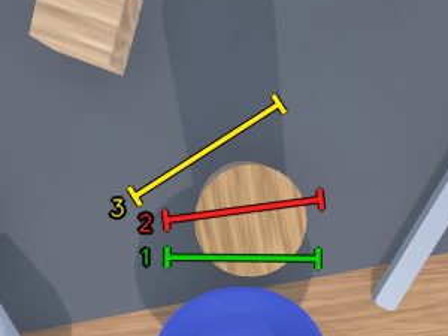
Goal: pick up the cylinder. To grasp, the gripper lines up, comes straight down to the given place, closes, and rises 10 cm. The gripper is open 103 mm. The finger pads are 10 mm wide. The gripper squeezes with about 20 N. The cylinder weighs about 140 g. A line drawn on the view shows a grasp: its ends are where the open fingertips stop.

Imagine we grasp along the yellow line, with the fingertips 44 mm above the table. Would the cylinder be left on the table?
Yes.
